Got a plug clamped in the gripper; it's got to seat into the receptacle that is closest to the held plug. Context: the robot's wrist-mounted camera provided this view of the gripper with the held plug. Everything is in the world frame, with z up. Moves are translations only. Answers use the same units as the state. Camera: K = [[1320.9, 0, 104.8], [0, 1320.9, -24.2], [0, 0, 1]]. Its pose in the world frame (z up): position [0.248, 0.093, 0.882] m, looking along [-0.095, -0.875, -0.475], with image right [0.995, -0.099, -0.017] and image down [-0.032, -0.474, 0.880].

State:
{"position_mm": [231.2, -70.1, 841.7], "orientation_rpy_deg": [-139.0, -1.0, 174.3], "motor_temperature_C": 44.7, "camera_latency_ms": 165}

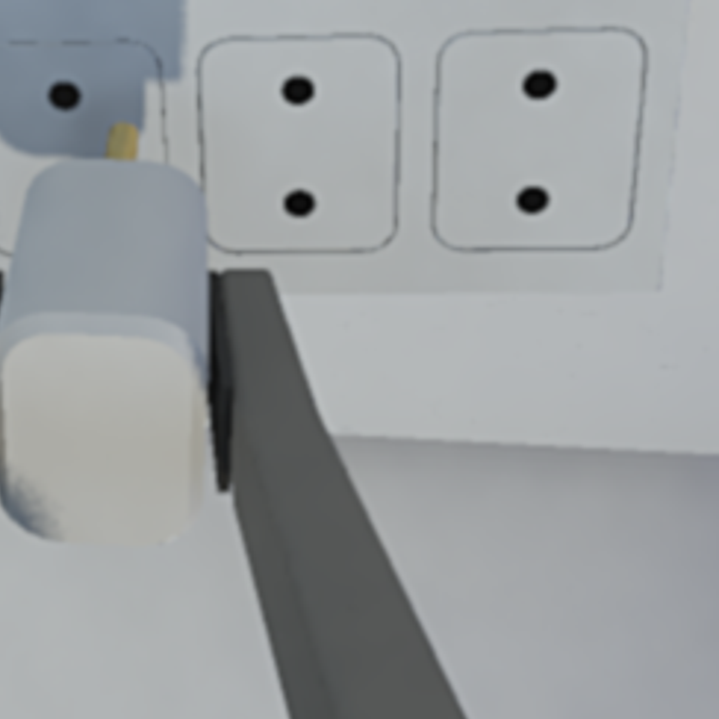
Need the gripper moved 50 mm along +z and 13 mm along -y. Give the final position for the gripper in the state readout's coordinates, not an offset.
[231.2, -83.1, 891.7]
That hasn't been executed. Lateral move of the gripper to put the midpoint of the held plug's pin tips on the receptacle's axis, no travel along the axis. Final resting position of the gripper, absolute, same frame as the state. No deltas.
[222.2, -70.3, 841.9]
